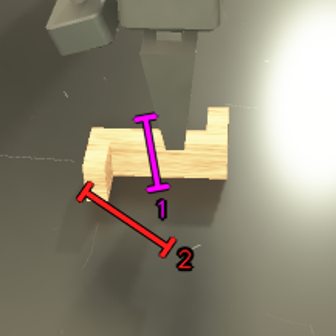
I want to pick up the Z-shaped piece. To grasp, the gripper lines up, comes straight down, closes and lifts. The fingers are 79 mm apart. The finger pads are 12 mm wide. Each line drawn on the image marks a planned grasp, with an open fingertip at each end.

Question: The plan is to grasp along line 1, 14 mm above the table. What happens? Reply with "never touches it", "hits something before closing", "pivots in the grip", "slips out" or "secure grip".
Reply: secure grip
